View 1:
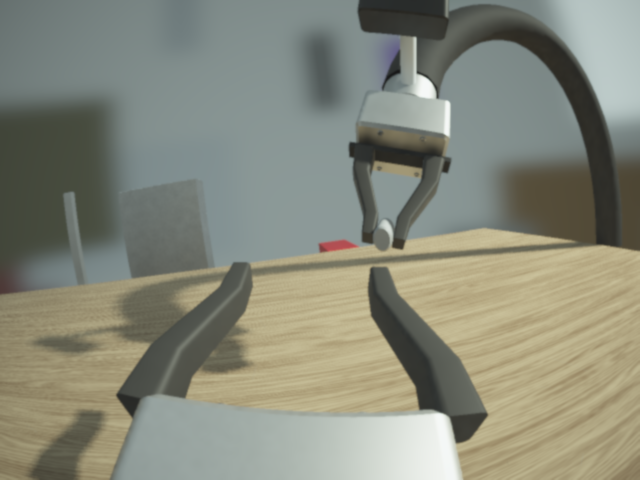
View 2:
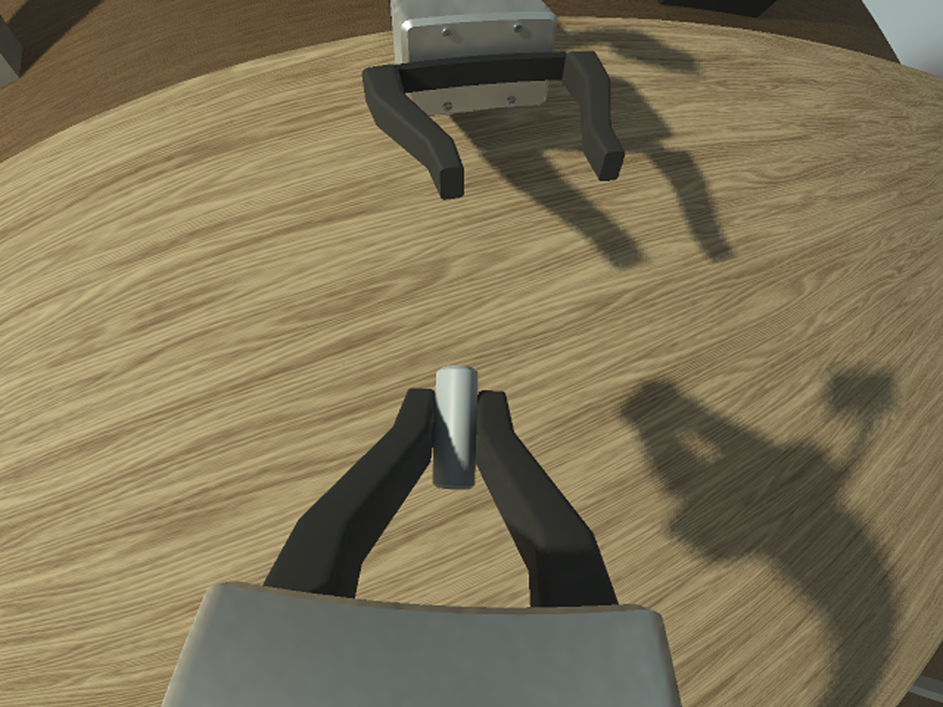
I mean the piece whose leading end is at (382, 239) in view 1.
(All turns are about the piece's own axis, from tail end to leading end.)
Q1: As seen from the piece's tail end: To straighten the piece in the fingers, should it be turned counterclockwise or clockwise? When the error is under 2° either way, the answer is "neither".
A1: counterclockwise
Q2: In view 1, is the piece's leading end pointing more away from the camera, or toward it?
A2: toward
